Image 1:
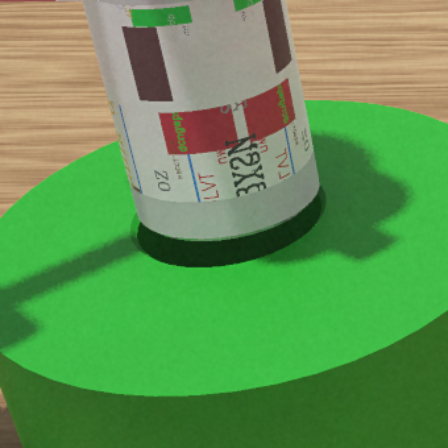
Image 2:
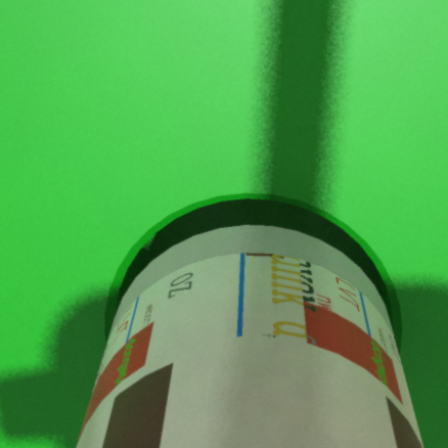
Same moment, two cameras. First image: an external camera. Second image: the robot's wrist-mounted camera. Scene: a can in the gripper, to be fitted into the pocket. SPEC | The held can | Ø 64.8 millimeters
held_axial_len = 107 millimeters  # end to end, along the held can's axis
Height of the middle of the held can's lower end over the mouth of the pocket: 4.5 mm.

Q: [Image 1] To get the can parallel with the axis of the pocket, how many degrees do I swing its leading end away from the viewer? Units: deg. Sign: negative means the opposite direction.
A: 4.2

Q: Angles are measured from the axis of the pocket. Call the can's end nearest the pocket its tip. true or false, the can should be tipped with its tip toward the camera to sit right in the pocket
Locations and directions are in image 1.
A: false

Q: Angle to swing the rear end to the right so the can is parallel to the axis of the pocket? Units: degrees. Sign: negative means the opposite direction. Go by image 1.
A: -1.2

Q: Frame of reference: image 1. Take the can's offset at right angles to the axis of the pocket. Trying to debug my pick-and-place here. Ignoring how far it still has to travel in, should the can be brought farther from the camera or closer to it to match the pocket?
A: Closer

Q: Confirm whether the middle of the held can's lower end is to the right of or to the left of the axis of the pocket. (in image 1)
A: Right

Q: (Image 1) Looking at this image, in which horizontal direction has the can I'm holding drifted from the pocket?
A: To the right.
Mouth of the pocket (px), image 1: (228, 213)
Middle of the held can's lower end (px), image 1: (230, 200)
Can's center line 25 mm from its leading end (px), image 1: (215, 136)
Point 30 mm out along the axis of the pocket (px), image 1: (210, 140)
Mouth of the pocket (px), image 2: (253, 333)
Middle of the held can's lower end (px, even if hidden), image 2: (252, 349)
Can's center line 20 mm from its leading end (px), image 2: (252, 399)
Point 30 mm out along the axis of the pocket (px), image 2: (244, 402)
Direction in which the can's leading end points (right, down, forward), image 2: [-0.05, -0.37, 0.93]
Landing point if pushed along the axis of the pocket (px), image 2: (254, 340)
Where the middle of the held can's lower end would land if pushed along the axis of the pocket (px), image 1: (232, 211)
